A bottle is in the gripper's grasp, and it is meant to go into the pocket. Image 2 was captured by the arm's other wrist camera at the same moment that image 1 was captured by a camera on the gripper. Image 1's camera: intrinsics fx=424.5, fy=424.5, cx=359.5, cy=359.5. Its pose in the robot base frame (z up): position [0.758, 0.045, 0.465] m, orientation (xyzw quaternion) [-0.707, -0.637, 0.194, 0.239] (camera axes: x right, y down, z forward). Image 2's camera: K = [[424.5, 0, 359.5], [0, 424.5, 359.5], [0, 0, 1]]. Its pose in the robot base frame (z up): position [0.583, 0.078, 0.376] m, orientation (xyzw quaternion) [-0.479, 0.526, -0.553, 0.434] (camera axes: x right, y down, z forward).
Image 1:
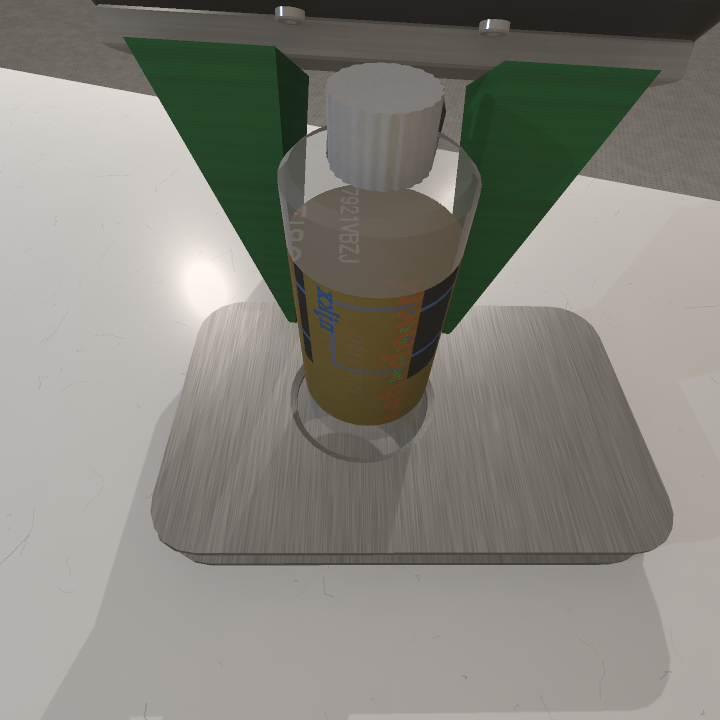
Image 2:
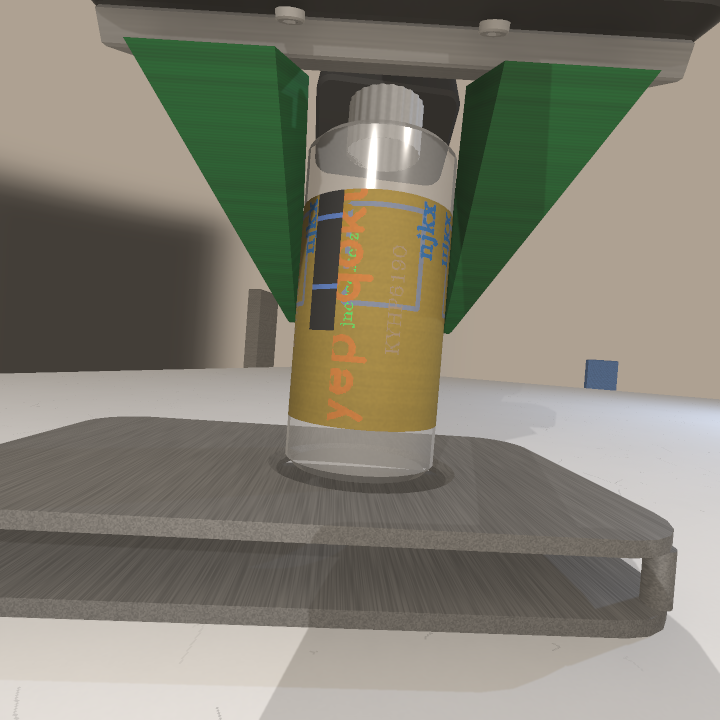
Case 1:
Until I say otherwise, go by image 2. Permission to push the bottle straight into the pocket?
Yes. It's lined up and straight, so push it straight in.
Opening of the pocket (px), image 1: (362, 394)
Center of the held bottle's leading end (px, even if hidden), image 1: (365, 391)
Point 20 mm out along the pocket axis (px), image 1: (365, 357)
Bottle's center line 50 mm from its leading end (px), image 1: (372, 274)
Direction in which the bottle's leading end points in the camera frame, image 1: [-0.02, 0.59, 0.81]
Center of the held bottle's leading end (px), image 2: (358, 463)
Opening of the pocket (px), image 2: (361, 463)
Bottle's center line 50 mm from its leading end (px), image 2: (374, 262)
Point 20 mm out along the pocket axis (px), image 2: (367, 384)
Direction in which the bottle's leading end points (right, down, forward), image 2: [-0.08, 1.00, 0.01]
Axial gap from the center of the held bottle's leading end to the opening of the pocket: 0.2 mm
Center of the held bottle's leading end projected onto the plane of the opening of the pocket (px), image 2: (358, 464)
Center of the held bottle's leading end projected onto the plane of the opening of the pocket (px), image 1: (365, 391)
